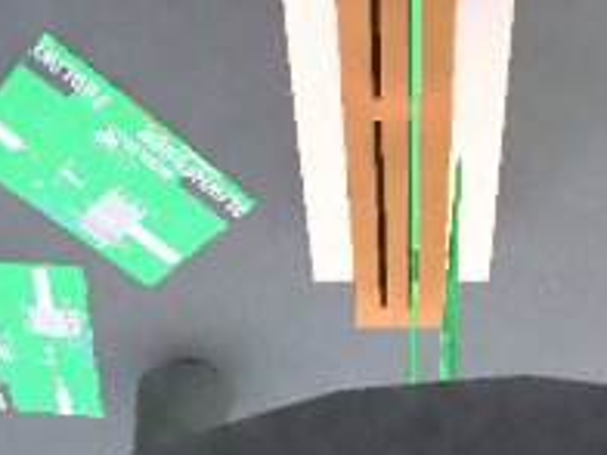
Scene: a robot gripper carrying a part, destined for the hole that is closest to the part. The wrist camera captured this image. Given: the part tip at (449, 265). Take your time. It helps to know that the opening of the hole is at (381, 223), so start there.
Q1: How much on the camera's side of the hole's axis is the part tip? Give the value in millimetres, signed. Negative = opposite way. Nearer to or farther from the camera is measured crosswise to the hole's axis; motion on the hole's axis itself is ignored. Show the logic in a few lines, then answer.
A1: Tip at (449, 265), hole at (381, 223)
Gap along the axis ≈ 19.7 mm
Pushed straight in, it lands at (445, 210)
Its miss has a component of 11.9 px closer to the camera
Scale that way ≈ 3.46 px/mm
Offset = 11.9 / 3.46 = 3.4 mm
=> +3.4
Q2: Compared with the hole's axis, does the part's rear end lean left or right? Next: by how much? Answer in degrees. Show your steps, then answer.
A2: Tip at (449, 265)
30 mm back along its center line: (444, 369)
If it were straight, that would be at (454, 371)
The difference has a component of 10.1 px left
At about 5.5 px/mm, that's 10.1 / 5.5 = 1.8 mm
Its rear end leans asin(1.8 / 30) = 3° that way, so its tip points right
=> left, 3°
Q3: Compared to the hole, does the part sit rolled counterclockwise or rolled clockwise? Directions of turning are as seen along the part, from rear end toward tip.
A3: clockwise
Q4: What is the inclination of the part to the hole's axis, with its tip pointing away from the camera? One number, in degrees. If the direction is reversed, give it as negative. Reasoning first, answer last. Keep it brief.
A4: If it were straight, the part would be seen about 40° from end-on
It's seen about 39° from end-on
Its rear end leans 40 - 39 = 1° closer to the camera, so its tip points farther from the camera
=> +1
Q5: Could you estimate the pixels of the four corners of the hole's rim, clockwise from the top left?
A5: (373, 123), (382, 123), (387, 306), (380, 307)
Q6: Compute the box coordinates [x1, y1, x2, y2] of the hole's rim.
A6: [373, 123, 387, 307]
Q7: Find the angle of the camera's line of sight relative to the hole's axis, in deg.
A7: 37°
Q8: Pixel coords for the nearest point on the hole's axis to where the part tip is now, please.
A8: (379, 278)
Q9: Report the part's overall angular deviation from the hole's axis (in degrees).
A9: 4°
